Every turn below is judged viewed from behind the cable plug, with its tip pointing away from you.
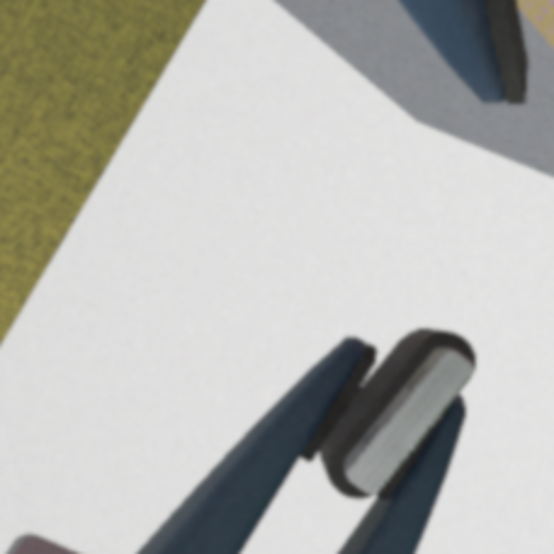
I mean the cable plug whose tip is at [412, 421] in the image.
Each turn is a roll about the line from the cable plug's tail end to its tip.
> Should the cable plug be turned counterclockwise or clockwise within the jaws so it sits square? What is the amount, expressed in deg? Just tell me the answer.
9° clockwise
